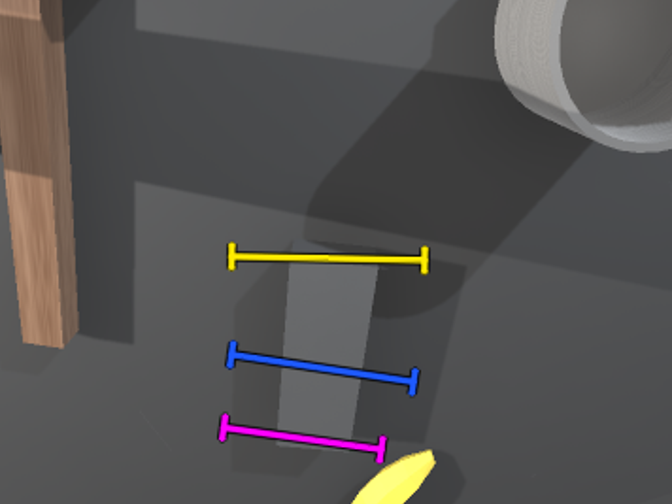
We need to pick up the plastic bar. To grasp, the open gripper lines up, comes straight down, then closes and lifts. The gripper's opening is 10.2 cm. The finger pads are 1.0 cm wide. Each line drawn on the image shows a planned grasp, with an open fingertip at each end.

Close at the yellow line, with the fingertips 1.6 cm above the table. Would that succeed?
Yes.
